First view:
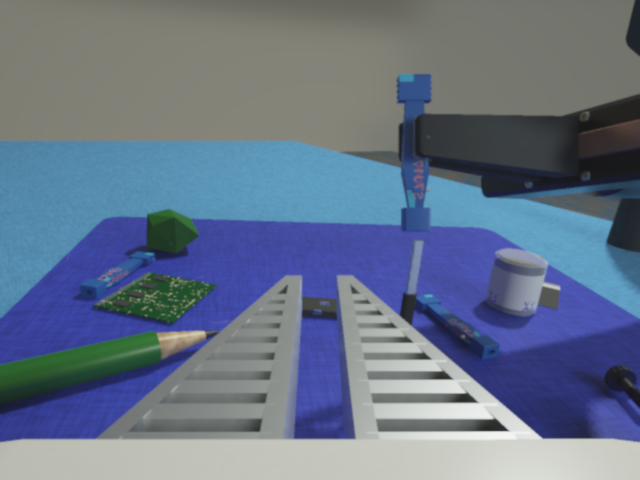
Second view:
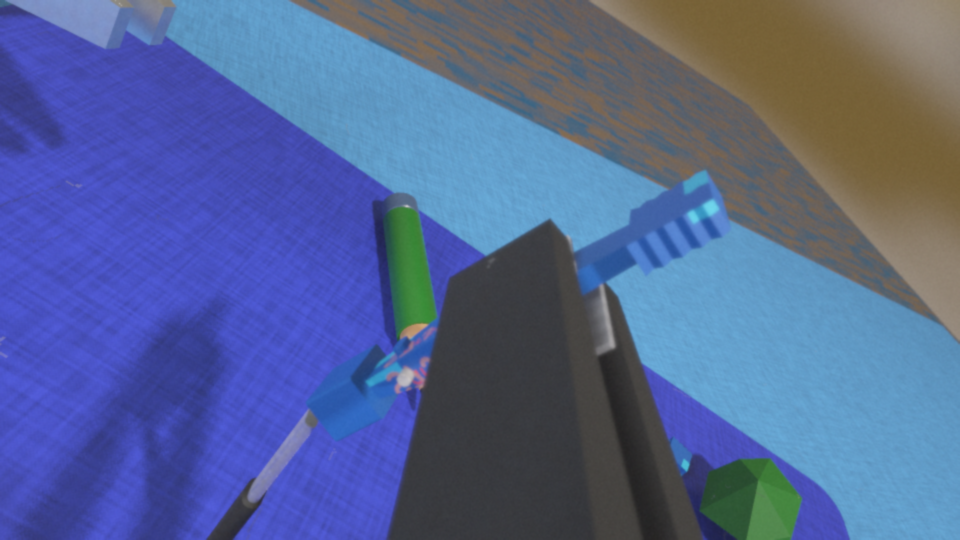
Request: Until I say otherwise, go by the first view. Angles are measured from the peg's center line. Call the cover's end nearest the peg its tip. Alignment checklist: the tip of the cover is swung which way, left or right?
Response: right

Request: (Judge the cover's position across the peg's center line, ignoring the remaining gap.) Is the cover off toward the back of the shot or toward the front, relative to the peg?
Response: Toward the back

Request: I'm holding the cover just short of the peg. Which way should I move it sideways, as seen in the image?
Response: Right.

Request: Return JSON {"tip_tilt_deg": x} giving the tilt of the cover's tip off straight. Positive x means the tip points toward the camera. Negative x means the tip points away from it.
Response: {"tip_tilt_deg": 17}

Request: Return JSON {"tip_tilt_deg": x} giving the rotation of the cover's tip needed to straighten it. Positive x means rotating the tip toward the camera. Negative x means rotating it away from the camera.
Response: {"tip_tilt_deg": -17}

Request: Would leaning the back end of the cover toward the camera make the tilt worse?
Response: No
